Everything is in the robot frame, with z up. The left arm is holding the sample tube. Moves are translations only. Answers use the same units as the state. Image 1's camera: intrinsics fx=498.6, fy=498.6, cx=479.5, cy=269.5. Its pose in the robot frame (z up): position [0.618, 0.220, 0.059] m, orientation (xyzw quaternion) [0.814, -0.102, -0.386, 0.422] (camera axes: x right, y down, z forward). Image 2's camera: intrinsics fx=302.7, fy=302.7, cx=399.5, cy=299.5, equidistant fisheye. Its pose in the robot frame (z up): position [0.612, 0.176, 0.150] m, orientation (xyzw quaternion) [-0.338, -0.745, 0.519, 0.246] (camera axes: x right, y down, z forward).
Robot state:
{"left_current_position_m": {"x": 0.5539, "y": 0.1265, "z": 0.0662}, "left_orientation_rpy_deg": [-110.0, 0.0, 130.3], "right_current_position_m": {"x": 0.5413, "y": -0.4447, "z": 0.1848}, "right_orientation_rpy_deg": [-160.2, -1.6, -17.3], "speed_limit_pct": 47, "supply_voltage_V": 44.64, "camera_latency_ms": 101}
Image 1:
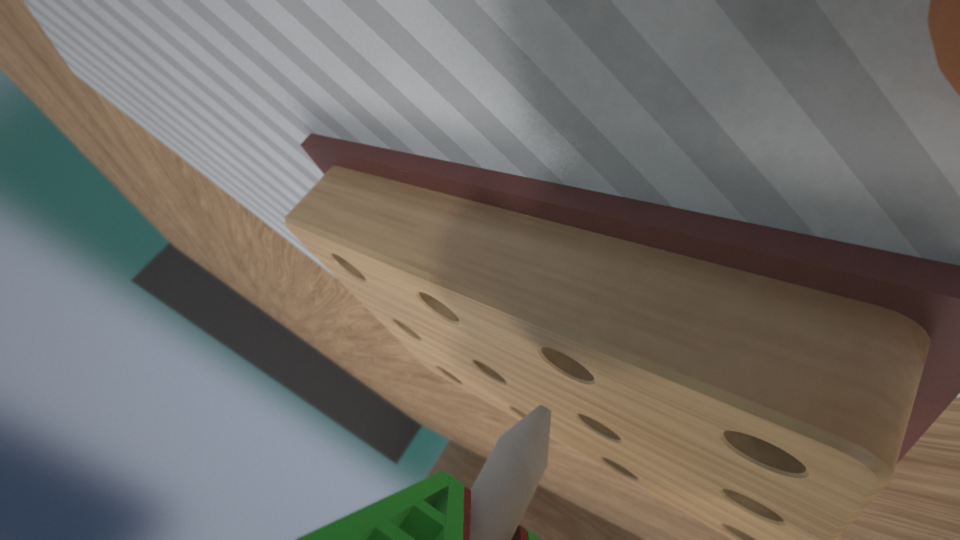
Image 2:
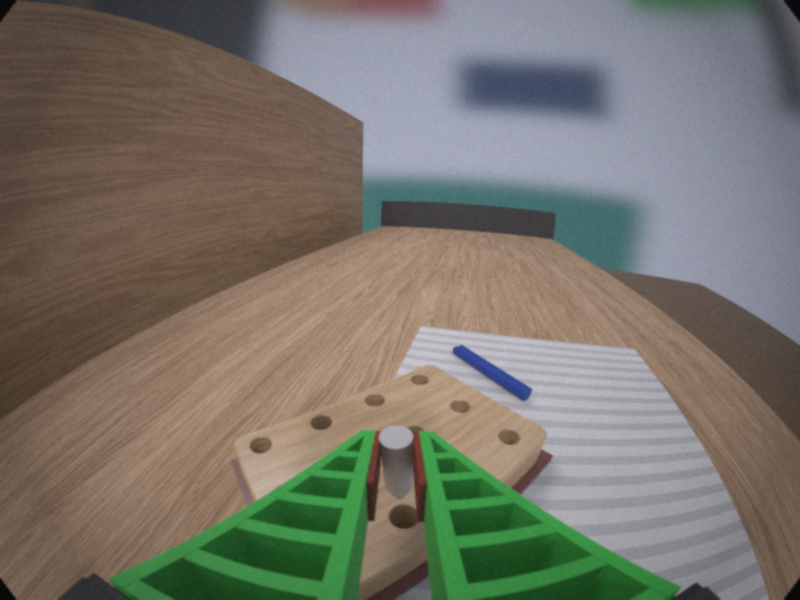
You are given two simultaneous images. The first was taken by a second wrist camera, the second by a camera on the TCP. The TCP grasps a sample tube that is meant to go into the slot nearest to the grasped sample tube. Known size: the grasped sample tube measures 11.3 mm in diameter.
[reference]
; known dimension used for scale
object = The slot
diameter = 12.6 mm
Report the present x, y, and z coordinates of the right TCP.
{"x": 0.5413, "y": -0.4447, "z": 0.1848}

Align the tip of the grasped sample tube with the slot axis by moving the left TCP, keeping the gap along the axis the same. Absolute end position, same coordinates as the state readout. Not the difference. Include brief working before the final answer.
Now at {"x": 0.5539, "y": 0.1265, "z": 0.0662}
Move by {"x": 0.0022, "y": 0.0045, "z": 0.0000}
x: 0.5539 + 0.0022 = 0.5561
y: 0.1265 + 0.0045 = 0.1310
z: 0.0662 + 0.0000 = 0.0662
Final answer: {"x": 0.5561, "y": 0.1310, "z": 0.0662}

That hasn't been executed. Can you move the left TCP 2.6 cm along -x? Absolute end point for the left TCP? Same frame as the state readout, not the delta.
{"x": 0.5279, "y": 0.1265, "z": 0.0662}
